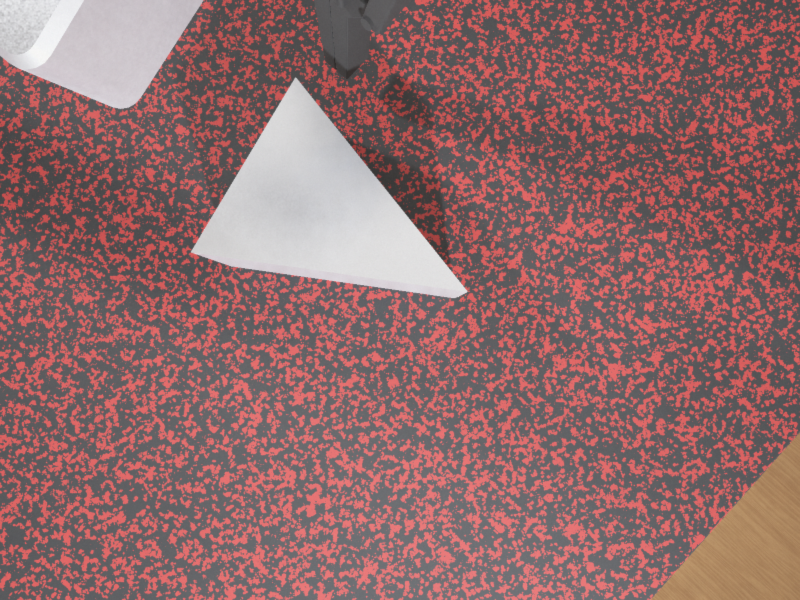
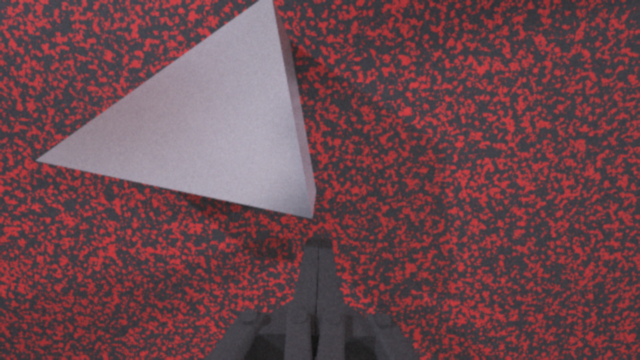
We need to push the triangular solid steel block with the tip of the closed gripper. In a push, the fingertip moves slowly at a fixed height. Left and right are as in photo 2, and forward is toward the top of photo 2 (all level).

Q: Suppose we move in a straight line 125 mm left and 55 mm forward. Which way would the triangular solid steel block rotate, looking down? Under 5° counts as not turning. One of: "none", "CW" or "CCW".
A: none
